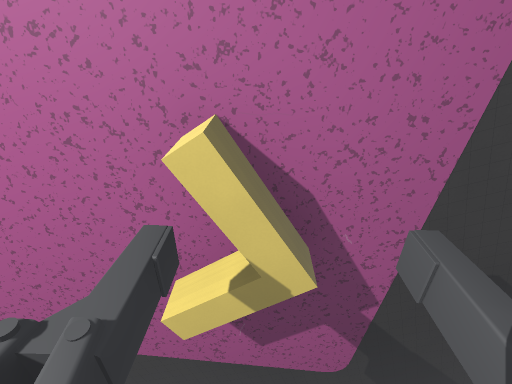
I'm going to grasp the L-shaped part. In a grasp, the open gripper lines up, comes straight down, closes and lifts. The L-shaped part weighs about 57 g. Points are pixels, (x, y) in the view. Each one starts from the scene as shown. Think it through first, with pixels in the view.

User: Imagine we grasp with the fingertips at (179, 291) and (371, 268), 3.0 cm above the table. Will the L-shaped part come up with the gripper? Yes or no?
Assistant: Way in: clear.
Between the pads: nothing. They close 0.4 cm short of it.
Answer: No

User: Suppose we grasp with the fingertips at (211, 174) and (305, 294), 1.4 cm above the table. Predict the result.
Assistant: Way in: a finger hits the L-shaped part at (224, 175).
Answer: A finger hits the L-shaped part on the way in.

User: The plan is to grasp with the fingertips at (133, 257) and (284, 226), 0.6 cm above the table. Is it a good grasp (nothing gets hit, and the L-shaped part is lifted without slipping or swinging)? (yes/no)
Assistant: Way in: a finger hits the L-shaped part at (293, 268).
Answer: no
